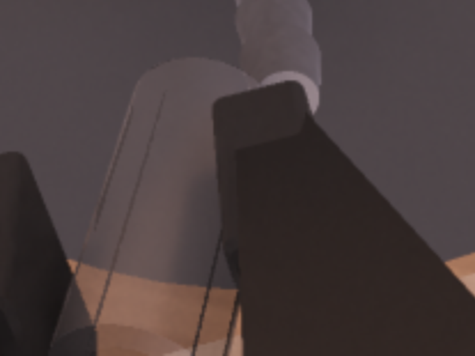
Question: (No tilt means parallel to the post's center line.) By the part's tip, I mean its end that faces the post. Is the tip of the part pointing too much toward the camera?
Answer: Yes

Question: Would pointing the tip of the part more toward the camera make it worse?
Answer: Yes

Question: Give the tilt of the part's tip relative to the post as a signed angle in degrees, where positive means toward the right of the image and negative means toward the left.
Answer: +14°

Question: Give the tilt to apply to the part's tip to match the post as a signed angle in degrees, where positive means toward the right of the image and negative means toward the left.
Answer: -14°

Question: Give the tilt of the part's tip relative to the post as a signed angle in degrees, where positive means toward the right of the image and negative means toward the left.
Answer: +14°

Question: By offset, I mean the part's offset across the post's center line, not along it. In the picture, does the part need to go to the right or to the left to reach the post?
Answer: It needs to go to the right.

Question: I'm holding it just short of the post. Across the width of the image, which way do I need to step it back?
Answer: To the right.

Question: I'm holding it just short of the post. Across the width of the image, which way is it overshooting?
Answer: To the left.

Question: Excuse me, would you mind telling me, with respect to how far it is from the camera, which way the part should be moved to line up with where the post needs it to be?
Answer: Farther from the camera

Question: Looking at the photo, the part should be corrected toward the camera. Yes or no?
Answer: No

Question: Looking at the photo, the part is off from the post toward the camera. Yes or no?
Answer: Yes
